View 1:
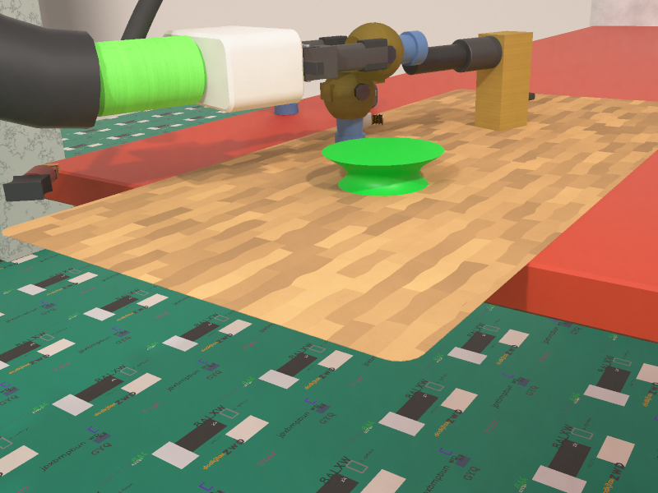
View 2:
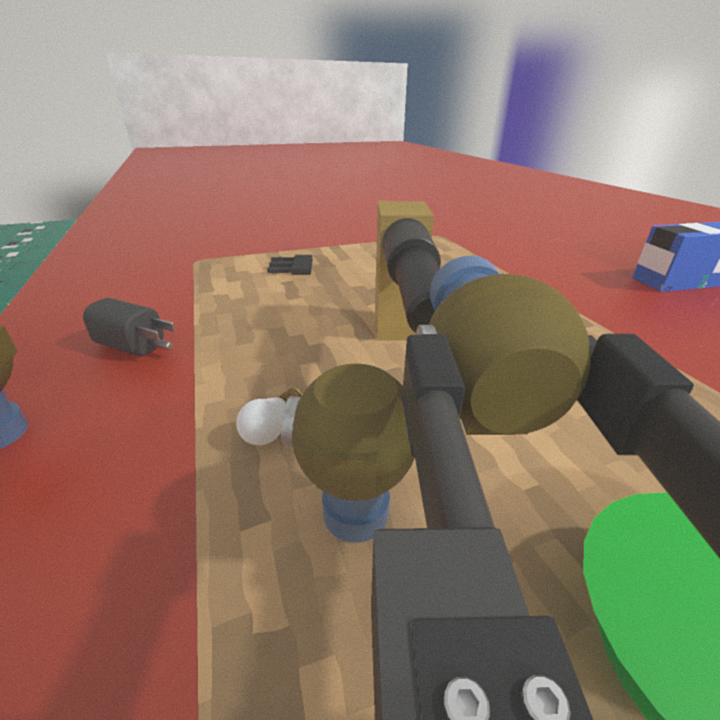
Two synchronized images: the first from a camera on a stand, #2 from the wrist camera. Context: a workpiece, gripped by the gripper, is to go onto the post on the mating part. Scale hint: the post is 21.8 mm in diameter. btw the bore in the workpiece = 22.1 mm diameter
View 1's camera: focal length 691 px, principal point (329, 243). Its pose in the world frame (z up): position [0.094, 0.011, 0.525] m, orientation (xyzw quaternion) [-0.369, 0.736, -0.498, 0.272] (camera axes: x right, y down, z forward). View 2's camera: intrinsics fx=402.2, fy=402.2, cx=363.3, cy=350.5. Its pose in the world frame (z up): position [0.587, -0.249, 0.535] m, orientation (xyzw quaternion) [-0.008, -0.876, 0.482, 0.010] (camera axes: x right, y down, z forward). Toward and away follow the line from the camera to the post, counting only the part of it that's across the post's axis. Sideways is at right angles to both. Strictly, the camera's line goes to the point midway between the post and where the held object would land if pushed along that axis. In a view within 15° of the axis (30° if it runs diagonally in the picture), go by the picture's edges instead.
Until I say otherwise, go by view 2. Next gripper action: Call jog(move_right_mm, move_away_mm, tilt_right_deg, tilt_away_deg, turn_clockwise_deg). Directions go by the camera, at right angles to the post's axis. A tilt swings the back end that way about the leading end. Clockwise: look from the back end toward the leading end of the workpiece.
jog(-15.9, 5.8, 0, 0, 0)
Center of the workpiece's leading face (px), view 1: (417, 47)
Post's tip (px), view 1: (408, 62)
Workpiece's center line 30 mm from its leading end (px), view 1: (389, 50)
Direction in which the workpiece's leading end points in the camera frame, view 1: [0.81, -0.23, 0.53]
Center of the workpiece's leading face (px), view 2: (464, 289)
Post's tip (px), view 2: (433, 317)
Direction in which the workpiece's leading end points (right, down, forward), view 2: [-0.02, -0.54, 0.84]
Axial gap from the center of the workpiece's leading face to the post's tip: 0.4 mm
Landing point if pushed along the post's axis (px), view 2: (464, 288)
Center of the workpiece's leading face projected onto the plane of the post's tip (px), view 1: (417, 47)
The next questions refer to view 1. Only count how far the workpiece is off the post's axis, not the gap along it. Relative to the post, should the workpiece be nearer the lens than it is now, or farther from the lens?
Farther
